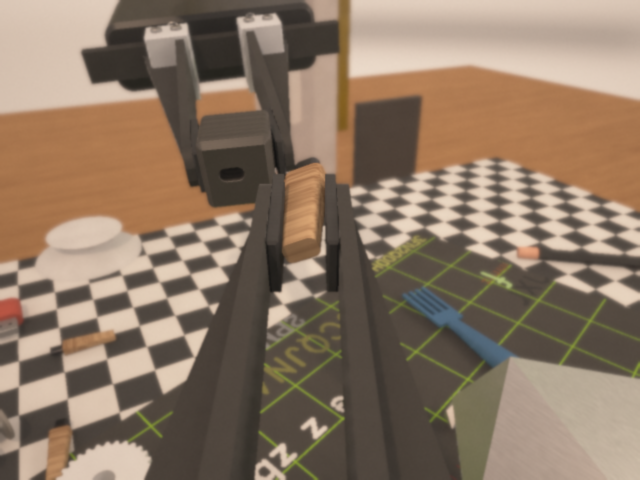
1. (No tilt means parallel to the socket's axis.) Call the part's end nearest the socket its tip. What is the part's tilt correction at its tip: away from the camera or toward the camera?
The tip needs 2° toward the camera.

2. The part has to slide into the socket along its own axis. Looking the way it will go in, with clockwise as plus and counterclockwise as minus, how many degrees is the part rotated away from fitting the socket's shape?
-19°

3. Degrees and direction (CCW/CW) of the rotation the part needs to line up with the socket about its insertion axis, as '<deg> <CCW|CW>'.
19 CW

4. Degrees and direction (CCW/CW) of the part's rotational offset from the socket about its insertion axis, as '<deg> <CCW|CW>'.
19 CCW

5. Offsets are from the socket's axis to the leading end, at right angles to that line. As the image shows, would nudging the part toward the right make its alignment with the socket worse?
Yes

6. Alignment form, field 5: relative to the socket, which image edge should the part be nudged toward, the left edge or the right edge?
Left edge

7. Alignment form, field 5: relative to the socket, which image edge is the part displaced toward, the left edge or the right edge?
Right edge

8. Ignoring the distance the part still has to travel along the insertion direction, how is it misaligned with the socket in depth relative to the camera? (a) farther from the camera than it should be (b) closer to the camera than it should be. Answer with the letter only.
b

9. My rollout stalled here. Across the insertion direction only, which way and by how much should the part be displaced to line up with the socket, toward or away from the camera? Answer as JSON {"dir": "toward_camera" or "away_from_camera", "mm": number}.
{"dir": "away_from_camera", "mm": 8}

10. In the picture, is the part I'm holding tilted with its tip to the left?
No

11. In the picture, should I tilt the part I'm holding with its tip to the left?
Yes

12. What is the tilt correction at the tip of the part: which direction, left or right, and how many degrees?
Left, 7°

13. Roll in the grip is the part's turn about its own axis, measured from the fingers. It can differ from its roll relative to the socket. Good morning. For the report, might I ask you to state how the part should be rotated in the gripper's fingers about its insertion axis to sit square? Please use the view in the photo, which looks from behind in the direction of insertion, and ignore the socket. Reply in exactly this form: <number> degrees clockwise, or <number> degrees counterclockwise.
22 degrees clockwise

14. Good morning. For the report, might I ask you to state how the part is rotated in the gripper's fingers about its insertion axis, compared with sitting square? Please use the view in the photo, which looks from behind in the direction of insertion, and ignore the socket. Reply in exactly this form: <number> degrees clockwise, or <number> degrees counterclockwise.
22 degrees counterclockwise

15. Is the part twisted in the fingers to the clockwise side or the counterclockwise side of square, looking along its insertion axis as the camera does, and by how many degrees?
the counterclockwise side, 22 degrees
